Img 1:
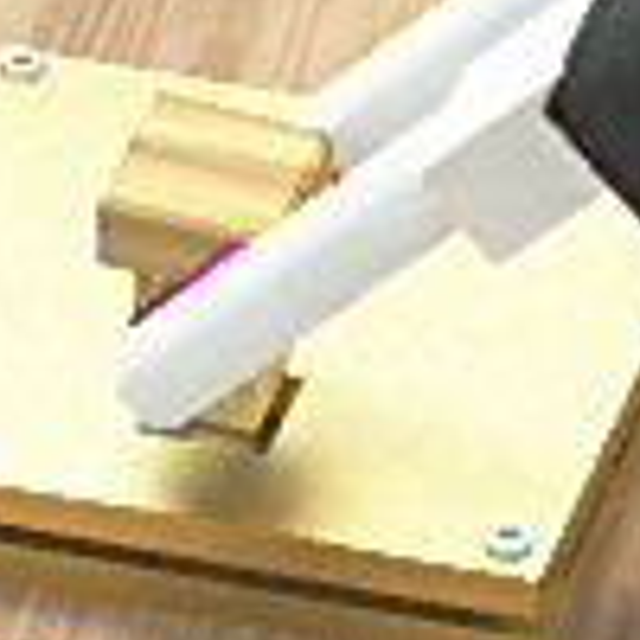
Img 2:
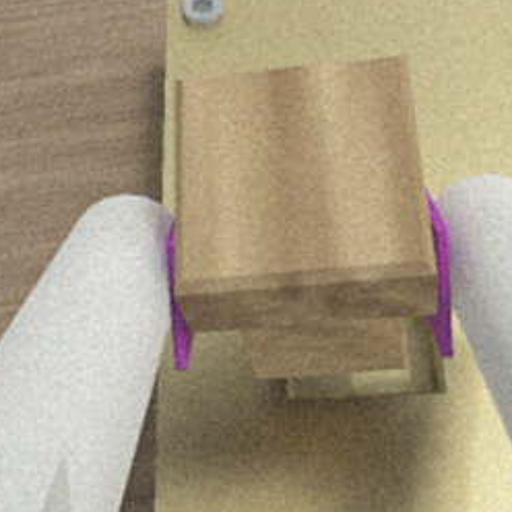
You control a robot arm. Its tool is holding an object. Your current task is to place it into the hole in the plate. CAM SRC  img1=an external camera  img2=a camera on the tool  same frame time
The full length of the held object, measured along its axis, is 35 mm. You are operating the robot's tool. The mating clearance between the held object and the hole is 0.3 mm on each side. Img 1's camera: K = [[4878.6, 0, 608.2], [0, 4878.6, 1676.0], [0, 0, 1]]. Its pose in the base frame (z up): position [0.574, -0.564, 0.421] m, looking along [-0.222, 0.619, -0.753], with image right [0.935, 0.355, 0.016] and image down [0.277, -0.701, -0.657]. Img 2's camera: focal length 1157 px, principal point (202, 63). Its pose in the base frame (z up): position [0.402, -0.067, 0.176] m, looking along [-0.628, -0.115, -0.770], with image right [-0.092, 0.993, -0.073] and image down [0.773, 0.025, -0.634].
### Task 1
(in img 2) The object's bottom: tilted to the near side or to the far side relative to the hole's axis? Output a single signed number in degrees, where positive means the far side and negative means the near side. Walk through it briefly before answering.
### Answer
Bottom at (326, 307)
30 mm back along its center line: (300, 189)
If it were straight, that would be at (329, 164)
The difference has a component of 25.6 px to the near side
At about 8.49 px/mm, that's 25.6 / 8.49 = 3.0 mm
Its tail end leans asin(3.0 / 30) = 6° that way, so its bottom points to the far side
So: 6
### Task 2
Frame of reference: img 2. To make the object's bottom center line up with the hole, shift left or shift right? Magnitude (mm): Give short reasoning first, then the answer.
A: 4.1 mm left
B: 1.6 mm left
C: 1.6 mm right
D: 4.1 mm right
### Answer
Bottom at (326, 307), hole at (360, 323)
Gap along the axis ≈ 6.4 mm
Pushed straight in, it lands at (326, 331)
Its miss has a component of 33.9 px left
Scale that way ≈ 8.18 px/mm
Offset = 33.9 / 8.18 = 4.1 mm
So: D
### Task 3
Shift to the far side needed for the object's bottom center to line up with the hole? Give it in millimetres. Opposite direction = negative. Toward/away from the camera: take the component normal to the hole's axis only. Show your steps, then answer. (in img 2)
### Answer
Img 2: bottom at (326, 307), hole at (360, 323)
Img 1: bottom at (213, 381), hole at (219, 403)
Let g be the gap along the axis, d the offset away from img 2's camera, and s the offset to the right in img 2
s ≈ -4.1 mm
In img 2 it looks 1.5 mm out along the axis: 0.45 g + 0.89 d + 0.03 s = 1.5
In img 1 it looks 2.9 mm out along the axis: 0.83 g + 0.25 d + 0.5 s = 2.9
Solving: g = 6.4 mm, d = -1.4 mm
So: 1.4
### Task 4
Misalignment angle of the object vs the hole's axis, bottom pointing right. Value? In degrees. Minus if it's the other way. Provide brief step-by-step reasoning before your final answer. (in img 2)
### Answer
Bottom at (326, 307)
30 mm back along its center line: (300, 189)
If it were straight, that would be at (329, 164)
The difference has a component of 27.2 px left
At about 10.21 px/mm, that's 27.2 / 10.21 = 2.7 mm
Its tail end leans asin(2.7 / 30) = 5° that way, so its bottom points right
So: 5
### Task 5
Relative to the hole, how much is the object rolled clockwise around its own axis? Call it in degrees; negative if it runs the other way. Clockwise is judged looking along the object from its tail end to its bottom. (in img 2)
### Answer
0
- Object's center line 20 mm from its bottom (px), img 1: (215, 259)
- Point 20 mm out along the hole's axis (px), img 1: (212, 271)
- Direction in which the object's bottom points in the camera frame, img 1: [-0.08, 0.56, 0.82]
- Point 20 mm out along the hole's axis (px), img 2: (366, 240)
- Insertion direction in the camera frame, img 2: [0.07, 0.63, 0.77]
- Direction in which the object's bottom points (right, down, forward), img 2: [0.17, 0.55, 0.81]
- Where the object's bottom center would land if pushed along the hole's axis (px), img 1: (215, 423)
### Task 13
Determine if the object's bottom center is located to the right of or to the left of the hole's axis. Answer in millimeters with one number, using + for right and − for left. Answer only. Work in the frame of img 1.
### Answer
-0.6
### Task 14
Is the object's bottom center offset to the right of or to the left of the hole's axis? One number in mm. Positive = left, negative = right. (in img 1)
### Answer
0.6
